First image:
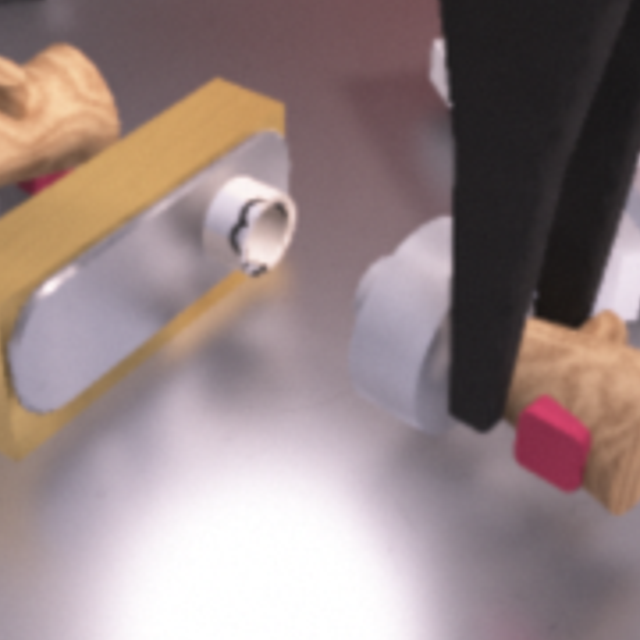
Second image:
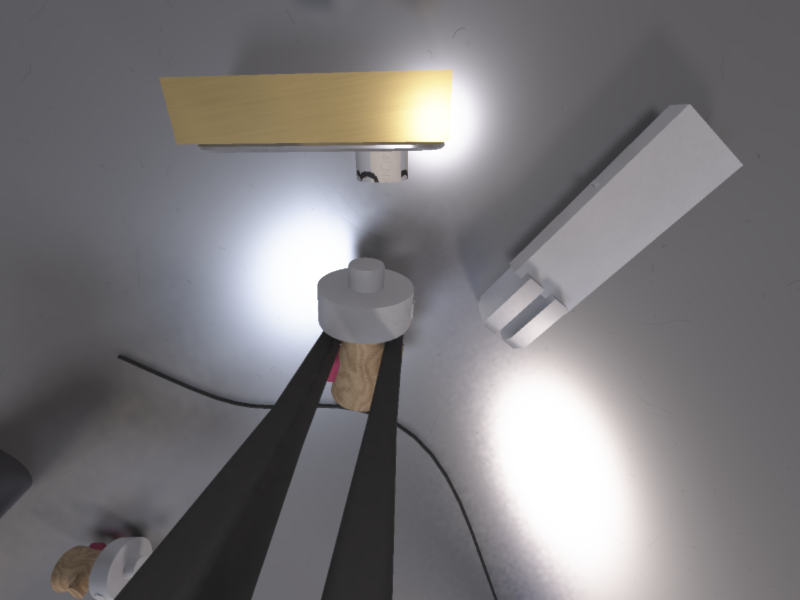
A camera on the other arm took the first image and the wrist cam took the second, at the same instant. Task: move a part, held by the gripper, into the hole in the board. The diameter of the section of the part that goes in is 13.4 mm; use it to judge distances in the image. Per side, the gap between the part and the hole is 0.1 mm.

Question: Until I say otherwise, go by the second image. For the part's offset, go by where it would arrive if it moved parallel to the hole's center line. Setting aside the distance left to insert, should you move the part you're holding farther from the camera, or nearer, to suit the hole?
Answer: Farther

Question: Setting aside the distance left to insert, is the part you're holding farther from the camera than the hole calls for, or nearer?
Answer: Nearer

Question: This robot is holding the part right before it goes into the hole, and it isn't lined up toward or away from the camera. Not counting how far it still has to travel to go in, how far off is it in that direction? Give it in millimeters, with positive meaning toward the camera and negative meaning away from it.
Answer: +3.6 mm

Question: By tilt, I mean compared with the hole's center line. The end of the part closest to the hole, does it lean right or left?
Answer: It leans right.

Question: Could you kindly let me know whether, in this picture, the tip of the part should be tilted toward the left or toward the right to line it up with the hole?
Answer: The tip should be tilted toward the left.

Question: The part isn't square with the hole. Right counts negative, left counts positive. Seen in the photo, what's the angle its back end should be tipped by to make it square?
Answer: -4.6°

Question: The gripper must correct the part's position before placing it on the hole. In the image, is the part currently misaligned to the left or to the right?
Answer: To the left

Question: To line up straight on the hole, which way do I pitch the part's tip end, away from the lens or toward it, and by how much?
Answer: Away from the lens, 1.7°

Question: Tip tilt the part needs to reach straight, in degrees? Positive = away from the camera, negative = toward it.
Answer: +1.7°
